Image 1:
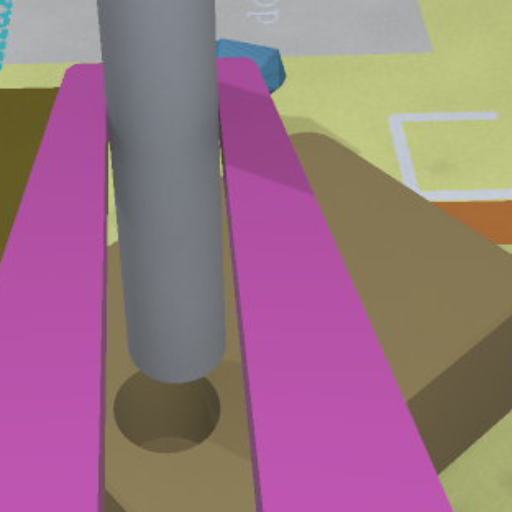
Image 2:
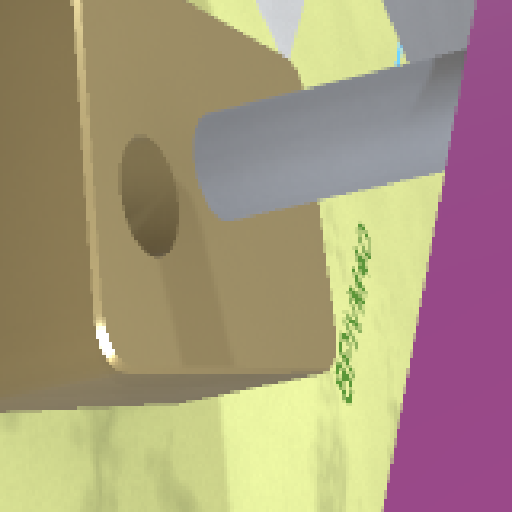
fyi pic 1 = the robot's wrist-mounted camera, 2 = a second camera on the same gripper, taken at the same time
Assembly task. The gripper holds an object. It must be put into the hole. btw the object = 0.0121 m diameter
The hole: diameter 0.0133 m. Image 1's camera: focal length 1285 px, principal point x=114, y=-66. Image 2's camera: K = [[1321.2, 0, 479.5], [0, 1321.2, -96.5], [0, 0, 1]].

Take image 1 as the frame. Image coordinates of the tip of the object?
x=176, y=342
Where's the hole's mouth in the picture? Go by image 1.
x=166, y=407
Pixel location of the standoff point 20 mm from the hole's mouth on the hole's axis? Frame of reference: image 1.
x=161, y=291
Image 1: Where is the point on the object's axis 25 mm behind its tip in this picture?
x=167, y=193
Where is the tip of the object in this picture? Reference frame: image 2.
x=219, y=166
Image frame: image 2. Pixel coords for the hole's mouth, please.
x=150, y=195
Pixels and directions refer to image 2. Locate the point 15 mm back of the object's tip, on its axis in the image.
x=344, y=136
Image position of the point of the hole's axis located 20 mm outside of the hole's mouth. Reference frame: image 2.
x=321, y=154
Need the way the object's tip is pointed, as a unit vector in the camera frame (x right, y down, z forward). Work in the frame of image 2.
[-0.95, 0.26, 0.20]
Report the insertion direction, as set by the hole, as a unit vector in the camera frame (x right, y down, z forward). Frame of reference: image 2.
[-0.95, 0.26, 0.17]
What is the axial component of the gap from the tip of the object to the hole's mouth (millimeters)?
6.6
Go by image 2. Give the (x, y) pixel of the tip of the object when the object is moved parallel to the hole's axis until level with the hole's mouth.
x=165, y=179
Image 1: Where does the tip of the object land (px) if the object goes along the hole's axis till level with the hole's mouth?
x=178, y=379
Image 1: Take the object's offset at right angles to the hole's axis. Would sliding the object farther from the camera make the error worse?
Yes
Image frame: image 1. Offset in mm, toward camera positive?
-4.2 mm
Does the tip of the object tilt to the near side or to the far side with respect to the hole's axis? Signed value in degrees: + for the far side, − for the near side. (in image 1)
1
